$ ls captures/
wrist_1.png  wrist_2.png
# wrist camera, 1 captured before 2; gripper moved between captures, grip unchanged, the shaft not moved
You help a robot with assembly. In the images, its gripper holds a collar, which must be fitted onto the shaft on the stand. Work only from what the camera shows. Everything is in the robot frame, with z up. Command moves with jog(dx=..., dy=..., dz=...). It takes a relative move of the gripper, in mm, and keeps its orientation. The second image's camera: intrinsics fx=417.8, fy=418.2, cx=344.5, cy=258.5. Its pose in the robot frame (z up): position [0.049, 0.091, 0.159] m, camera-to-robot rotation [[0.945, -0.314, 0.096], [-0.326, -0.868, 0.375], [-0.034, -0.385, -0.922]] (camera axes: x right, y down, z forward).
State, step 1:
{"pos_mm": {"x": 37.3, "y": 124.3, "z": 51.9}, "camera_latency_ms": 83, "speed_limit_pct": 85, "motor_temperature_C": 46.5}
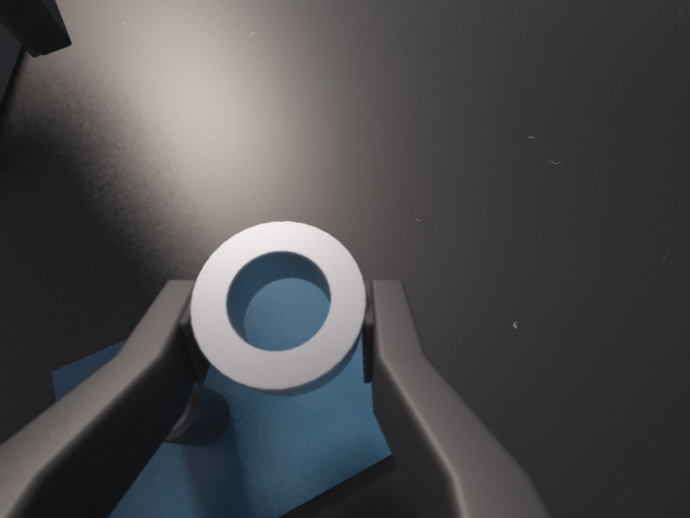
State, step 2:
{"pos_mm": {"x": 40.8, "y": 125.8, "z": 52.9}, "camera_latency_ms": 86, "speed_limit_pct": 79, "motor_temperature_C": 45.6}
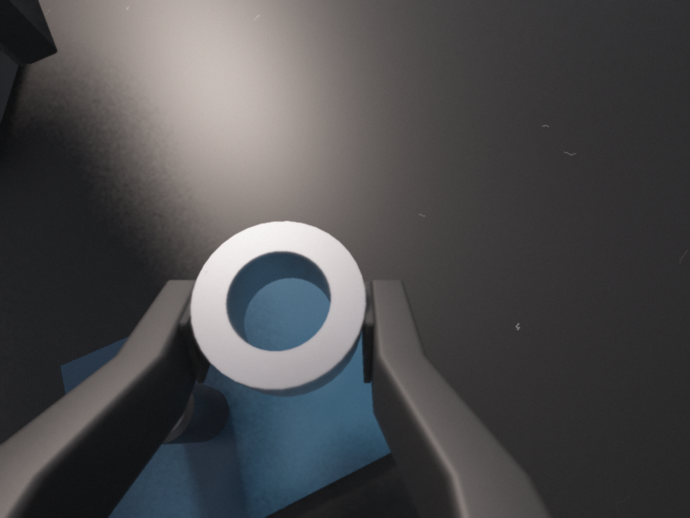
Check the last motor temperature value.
45.6 C
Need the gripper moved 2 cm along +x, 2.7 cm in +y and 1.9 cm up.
jog(dx=20.0, dy=27.0, dz=19.0)
